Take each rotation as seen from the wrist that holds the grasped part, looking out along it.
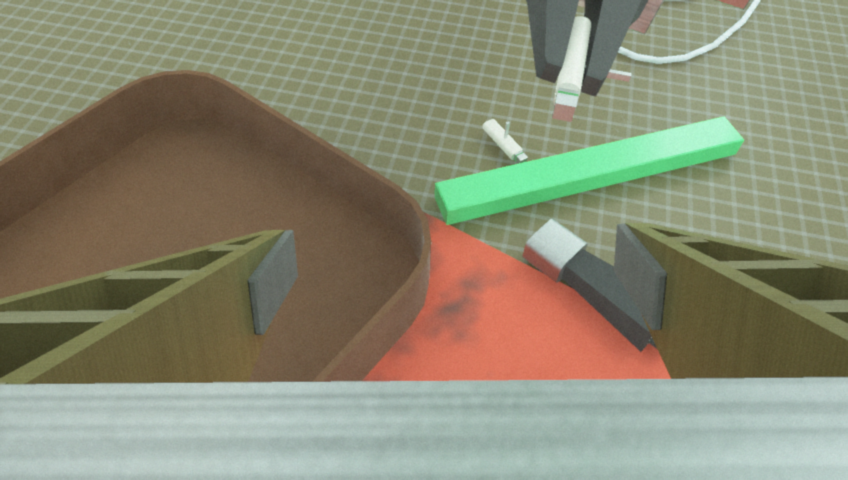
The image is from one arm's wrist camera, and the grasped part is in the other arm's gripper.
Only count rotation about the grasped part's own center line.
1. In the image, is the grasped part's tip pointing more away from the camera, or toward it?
toward
